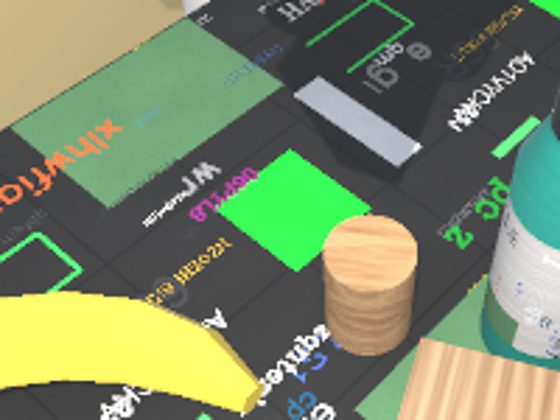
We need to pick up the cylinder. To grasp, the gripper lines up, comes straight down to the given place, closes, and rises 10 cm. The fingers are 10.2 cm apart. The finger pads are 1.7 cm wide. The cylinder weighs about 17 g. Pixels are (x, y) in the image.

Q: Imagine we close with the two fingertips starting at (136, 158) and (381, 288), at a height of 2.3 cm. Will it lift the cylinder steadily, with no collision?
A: No.
